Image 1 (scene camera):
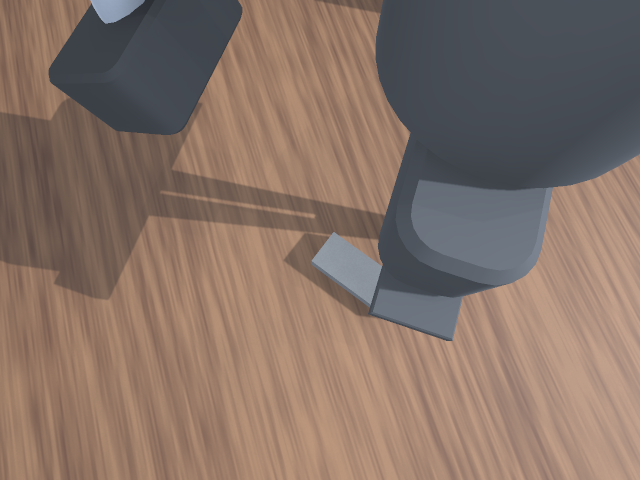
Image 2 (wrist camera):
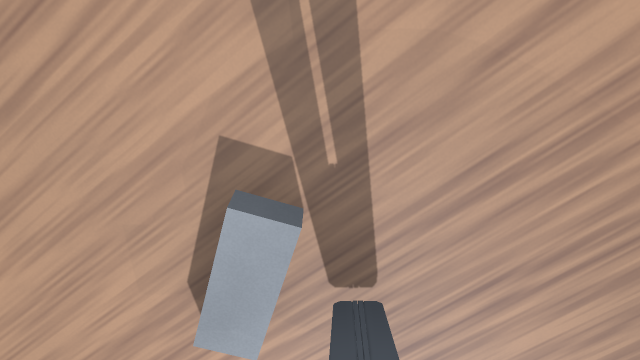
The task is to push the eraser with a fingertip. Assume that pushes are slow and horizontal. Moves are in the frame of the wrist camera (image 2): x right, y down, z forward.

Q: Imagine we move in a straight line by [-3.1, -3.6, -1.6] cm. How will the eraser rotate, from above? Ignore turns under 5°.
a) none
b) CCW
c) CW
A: b

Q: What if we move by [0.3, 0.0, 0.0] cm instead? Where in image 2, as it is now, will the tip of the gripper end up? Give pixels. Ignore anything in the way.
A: [365, 306]

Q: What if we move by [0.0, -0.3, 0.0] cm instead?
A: [357, 297]
